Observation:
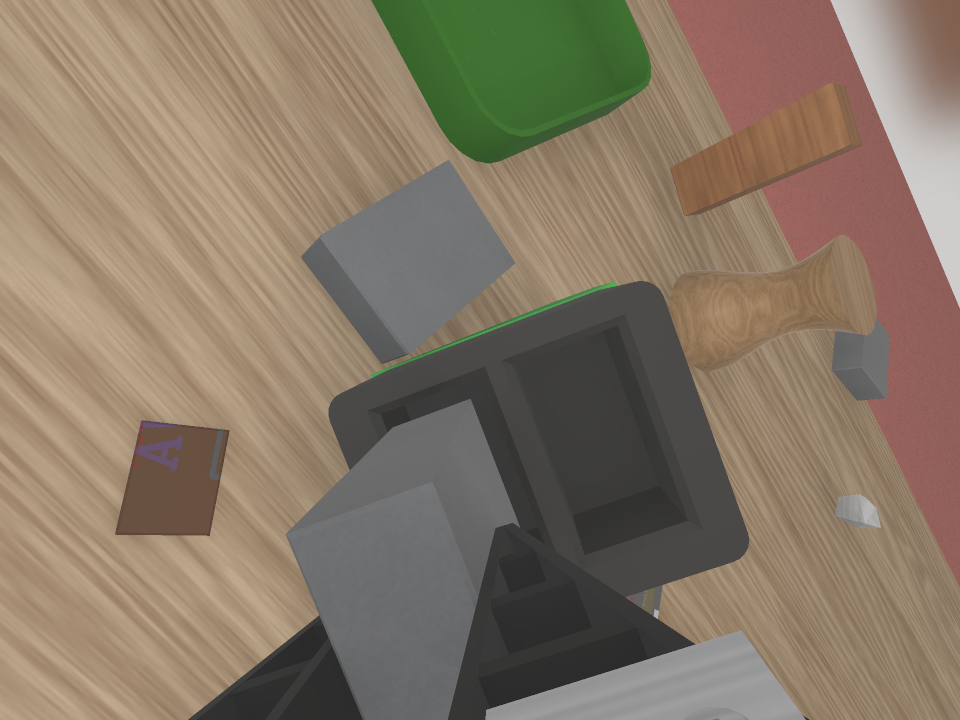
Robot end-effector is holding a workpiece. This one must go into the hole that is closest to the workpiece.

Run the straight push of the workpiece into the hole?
Yes. It's lined up and straight, so slide it straight in.
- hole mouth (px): [466, 493]
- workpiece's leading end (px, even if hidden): [465, 497]
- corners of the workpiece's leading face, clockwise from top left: [397, 428], [469, 402], [532, 565], [461, 589]
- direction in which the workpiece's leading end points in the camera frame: [0.06, -0.09, 0.99]
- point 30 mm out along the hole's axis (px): [451, 553]
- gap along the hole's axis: 2.8 mm
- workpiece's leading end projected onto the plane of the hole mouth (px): [466, 493]
